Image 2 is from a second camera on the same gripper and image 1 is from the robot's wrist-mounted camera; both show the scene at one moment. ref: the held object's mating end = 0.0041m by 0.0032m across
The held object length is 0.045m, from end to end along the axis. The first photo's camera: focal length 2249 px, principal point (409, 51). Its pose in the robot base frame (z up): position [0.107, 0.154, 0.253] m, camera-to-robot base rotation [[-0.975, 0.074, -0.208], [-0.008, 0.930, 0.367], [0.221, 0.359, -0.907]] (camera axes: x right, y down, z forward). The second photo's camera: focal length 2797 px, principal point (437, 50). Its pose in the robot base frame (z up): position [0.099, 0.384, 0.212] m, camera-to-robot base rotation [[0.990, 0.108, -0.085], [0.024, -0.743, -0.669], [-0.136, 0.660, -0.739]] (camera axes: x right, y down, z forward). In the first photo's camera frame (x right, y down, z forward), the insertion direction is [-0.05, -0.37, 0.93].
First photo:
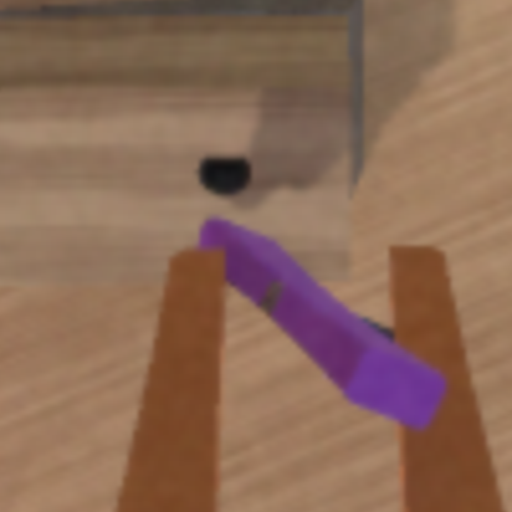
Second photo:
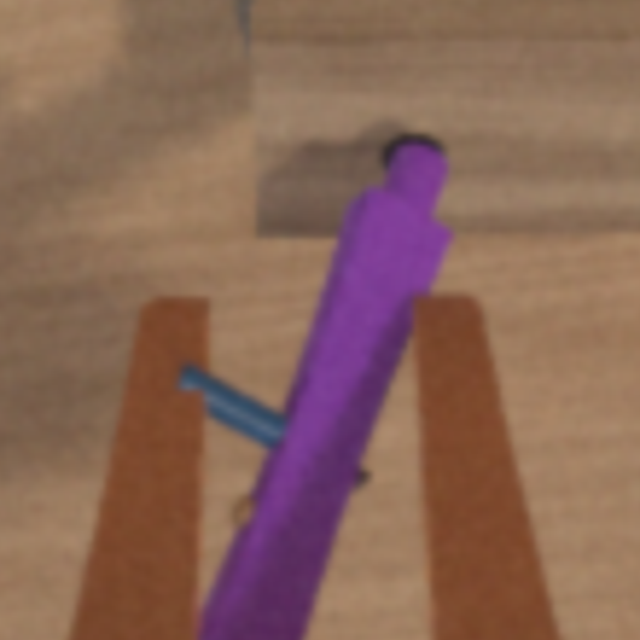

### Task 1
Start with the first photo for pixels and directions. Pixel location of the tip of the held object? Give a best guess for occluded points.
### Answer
(219, 235)
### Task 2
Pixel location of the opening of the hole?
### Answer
(224, 172)
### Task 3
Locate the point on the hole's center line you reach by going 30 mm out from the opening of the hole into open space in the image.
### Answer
(213, 329)
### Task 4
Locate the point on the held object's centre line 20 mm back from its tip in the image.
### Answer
(287, 294)
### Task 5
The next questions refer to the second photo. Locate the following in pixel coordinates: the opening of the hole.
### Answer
(413, 156)
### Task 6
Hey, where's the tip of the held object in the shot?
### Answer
(422, 160)
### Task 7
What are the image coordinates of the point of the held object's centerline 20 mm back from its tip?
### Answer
(337, 393)
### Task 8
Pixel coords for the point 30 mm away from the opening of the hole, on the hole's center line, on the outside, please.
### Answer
(428, 475)
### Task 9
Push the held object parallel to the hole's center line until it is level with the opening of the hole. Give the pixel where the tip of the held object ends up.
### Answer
(420, 115)
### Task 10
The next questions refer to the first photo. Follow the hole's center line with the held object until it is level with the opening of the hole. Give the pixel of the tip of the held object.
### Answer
(220, 213)
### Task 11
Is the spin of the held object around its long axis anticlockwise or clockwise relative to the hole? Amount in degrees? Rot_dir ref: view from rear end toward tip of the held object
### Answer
Can't tell exactly from this view: somewhere between 48 degrees clockwise and 17 degrees clockwise. A closer look or another angle would help.
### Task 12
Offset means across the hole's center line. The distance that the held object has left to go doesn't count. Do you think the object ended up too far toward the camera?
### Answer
No
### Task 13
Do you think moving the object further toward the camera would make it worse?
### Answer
No
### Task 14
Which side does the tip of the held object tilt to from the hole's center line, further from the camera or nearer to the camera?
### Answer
further
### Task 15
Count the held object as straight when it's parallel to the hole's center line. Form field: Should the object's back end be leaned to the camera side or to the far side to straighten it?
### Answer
The back end should be leaned 13° to the far side.
